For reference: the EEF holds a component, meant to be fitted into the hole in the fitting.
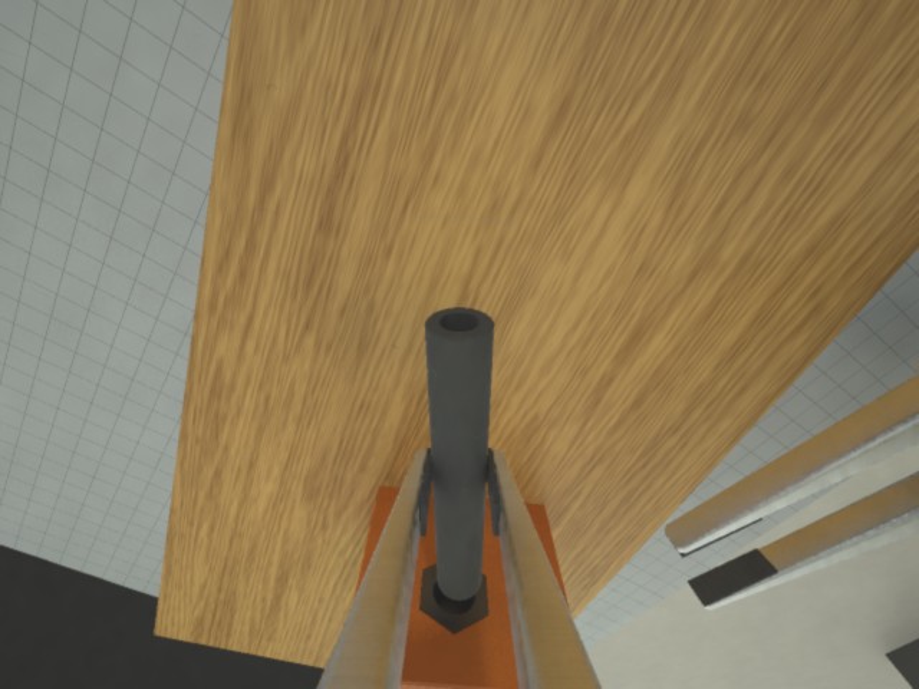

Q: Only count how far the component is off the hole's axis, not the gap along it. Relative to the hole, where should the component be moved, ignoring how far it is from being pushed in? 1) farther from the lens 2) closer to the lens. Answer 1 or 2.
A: 1
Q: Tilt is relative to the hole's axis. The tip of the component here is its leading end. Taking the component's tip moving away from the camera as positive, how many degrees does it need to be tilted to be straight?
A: -6°
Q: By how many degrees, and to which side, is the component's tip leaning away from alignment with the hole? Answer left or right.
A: 8 degrees, right
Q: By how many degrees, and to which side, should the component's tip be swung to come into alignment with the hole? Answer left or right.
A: 8 degrees, left
